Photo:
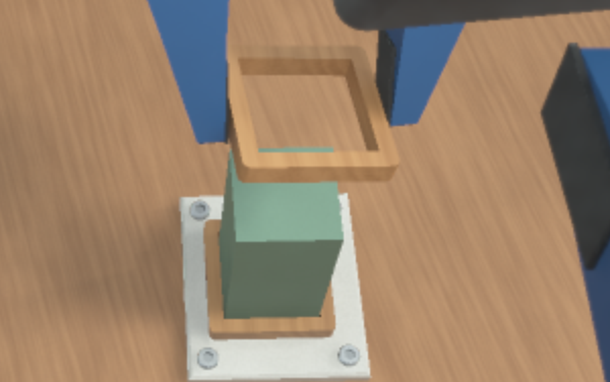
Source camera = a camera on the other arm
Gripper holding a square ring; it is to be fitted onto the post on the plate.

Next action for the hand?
Tilt the square ring's rear end 5.9° left and 9.8° closer to the camera, pivoting on its lower end. Twist it 4.9° clockwise, as seen from its rear end. Then guide it straight on.
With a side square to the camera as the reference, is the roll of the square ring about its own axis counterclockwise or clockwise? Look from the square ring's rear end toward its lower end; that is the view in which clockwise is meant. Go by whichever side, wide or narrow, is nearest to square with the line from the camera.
counterclockwise
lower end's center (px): (300, 120)
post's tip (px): (285, 193)
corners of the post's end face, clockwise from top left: (229, 148), (332, 146), (344, 239), (236, 241)
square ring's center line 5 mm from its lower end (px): (306, 106)
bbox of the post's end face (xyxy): [229, 146, 344, 241]
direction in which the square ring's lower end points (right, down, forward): [-0.13, 0.62, 0.77]
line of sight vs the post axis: 29.0°
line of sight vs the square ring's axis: 42.6°
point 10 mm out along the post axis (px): (289, 173)
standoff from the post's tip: 34 mm
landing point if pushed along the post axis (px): (285, 192)
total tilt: 11.4°
